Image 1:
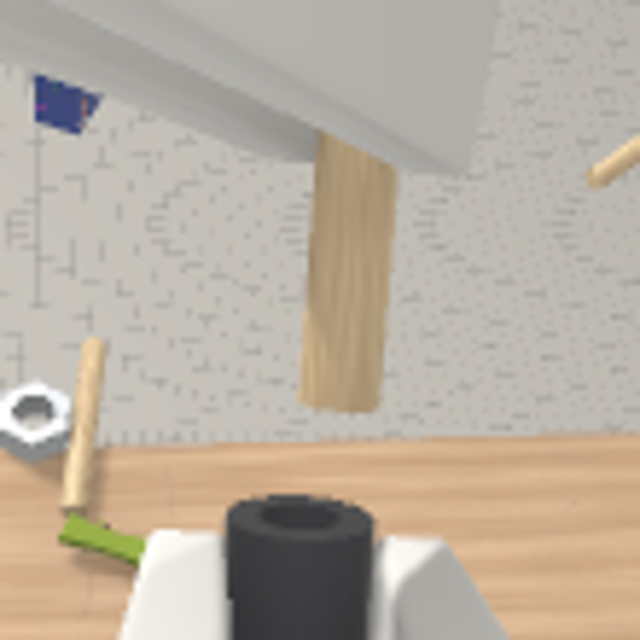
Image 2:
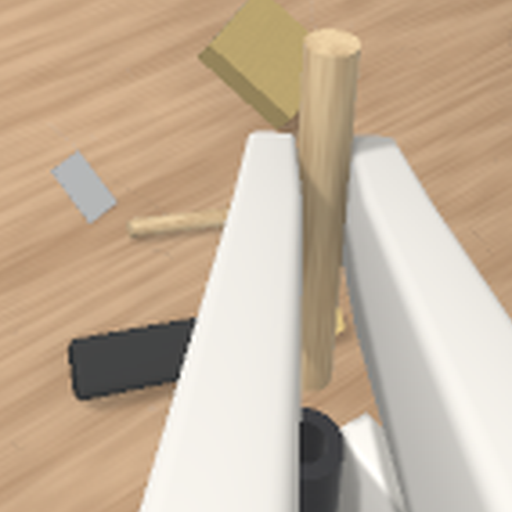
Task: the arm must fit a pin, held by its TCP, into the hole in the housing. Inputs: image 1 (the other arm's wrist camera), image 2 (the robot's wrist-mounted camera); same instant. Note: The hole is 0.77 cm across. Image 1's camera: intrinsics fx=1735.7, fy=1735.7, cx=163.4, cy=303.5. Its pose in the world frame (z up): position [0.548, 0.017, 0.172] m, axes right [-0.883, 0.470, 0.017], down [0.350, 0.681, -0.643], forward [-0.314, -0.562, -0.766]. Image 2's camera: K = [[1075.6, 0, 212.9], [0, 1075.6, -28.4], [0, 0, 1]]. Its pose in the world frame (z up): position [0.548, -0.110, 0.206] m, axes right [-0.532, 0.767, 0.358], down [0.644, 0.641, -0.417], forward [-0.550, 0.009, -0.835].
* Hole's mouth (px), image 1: (300, 516)
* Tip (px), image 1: (338, 404)
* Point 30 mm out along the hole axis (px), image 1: (314, 181)
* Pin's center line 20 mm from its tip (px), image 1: (355, 182)
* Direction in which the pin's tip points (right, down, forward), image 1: [-0.06, 0.99, 0.13]
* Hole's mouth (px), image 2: (302, 442)
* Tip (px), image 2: (307, 373)
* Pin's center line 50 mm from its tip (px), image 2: (328, 96)
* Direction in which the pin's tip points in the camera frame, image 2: [-0.02, 0.91, 0.42]
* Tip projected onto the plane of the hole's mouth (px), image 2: (304, 414)
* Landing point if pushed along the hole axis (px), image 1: (334, 504)
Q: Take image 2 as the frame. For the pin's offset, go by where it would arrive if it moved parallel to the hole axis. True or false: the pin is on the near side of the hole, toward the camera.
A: False
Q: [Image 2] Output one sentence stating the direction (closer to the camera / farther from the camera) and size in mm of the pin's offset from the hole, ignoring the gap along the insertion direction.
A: The pin is 5 mm farther from the camera.
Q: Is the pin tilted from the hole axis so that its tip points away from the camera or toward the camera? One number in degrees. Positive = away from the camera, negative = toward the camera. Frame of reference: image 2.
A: -3.6
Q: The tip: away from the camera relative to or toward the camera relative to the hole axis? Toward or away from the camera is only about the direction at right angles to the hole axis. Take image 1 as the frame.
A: Away
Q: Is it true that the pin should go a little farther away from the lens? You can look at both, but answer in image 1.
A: No
